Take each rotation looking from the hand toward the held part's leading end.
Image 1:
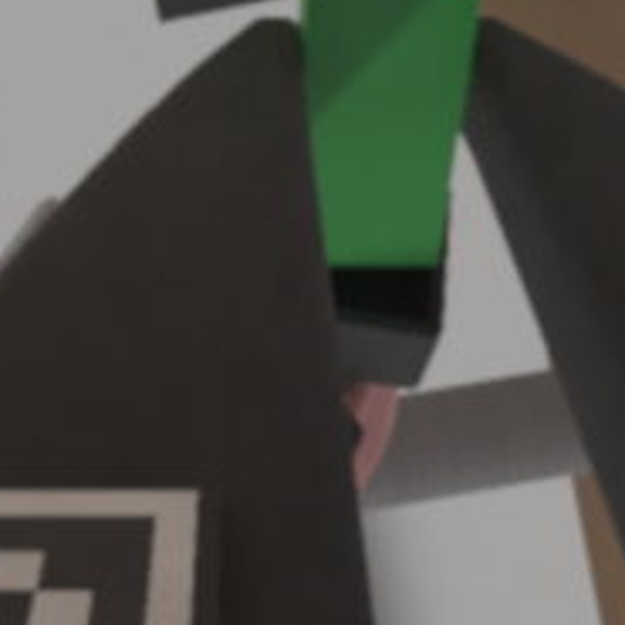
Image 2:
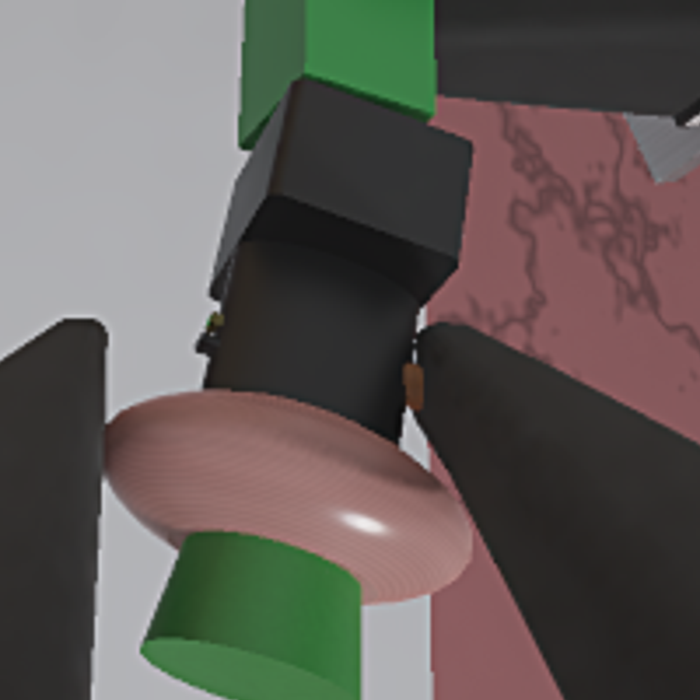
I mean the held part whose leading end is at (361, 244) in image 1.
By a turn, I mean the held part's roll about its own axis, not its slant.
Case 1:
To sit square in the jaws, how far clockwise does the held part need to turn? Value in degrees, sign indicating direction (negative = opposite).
-15
